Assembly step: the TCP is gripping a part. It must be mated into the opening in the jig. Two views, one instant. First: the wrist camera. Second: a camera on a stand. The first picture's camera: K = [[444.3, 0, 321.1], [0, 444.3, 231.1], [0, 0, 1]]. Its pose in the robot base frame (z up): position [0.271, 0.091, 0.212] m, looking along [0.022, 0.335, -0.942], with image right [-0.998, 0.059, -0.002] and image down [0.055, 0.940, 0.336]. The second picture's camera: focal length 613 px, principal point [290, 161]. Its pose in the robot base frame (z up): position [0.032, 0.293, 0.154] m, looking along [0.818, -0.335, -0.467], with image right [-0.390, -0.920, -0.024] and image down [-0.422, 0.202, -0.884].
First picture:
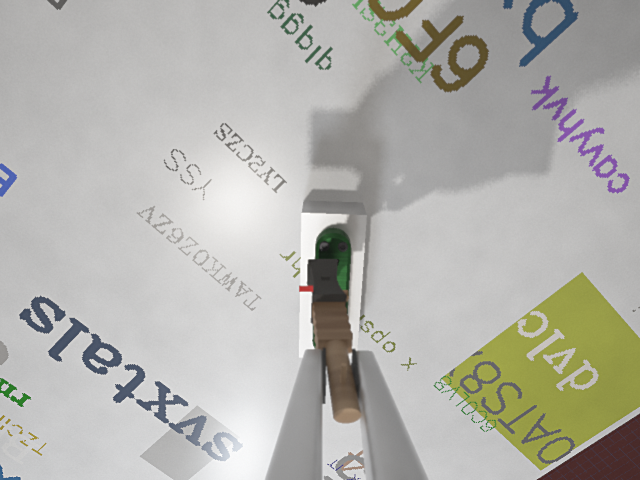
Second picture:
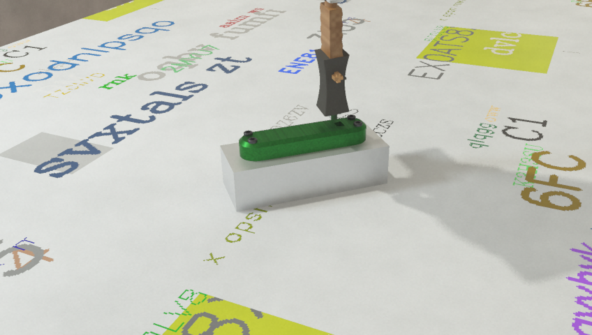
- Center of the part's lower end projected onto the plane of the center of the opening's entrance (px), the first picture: [321, 265]
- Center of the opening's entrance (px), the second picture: [339, 124]
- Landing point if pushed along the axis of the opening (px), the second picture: [332, 120]
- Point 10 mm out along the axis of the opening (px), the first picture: [333, 272]
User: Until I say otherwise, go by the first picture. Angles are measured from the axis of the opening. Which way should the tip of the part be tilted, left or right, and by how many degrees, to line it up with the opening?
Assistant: Right, 5 degrees
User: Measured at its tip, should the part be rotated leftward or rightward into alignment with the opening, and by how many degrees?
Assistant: Rightward, 5°
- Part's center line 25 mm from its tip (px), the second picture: [332, 70]
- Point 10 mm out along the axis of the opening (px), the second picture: [339, 104]
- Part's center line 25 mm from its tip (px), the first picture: [326, 296]
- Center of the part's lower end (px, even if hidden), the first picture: [321, 266]
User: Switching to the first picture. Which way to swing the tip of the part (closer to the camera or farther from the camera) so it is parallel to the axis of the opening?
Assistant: Farther
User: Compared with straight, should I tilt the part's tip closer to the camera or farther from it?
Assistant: Farther from the camera.
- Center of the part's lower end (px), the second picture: [332, 117]
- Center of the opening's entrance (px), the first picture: [332, 262]
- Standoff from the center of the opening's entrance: 1 mm
